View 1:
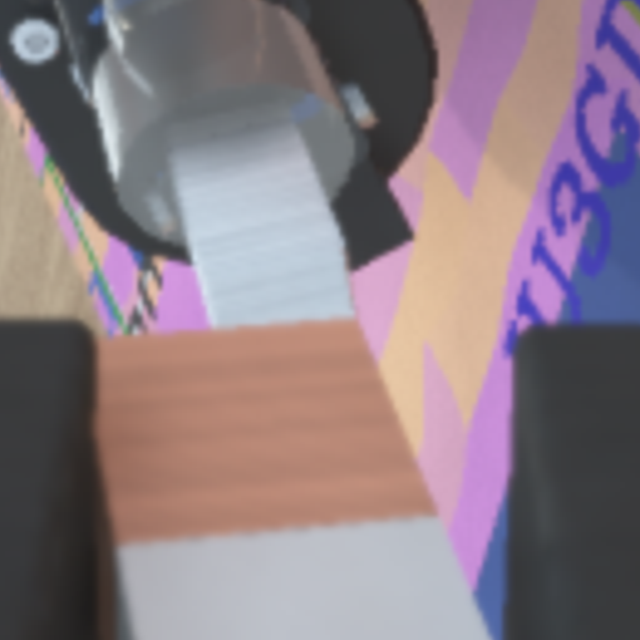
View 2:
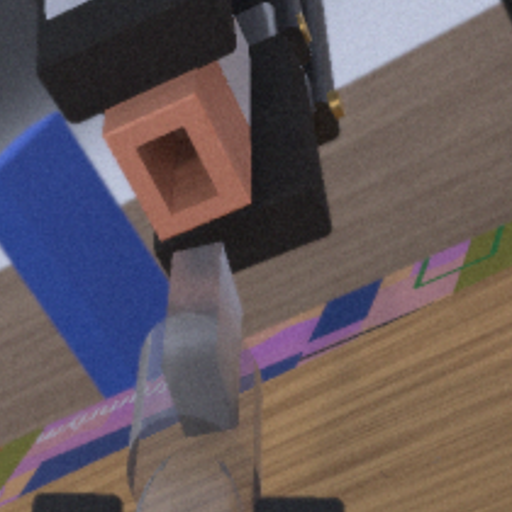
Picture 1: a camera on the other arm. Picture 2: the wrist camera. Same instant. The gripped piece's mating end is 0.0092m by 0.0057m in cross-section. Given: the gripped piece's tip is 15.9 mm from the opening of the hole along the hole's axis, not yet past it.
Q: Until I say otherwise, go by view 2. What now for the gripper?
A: Turn the gripped piece 10 degrees anticlockwise, as seen from its tail end. Move the gripped piece 4.2 mm to the left and 5.1 mm nearer to the camera. Then push it straight in.
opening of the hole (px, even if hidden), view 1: (218, 420)
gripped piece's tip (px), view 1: (282, 302)
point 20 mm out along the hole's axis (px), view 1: (174, 262)
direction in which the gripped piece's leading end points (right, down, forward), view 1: [0.18, 0.32, -0.93]
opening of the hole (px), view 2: (177, 171)
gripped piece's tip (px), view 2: (208, 279)
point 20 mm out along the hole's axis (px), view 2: (171, 257)
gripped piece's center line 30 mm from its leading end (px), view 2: (197, 442)
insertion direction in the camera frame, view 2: [0.04, -0.67, 0.74]
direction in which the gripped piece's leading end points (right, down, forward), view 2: [0.06, -0.68, 0.73]
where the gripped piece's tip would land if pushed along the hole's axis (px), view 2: (210, 210)
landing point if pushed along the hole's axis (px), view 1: (328, 431)
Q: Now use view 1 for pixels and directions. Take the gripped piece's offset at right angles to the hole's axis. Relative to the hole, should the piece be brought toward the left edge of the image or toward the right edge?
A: It should be brought toward the left edge.
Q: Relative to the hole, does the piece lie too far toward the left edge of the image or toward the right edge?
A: It lies too far toward the right edge.
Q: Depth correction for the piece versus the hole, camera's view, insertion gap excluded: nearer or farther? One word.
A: nearer
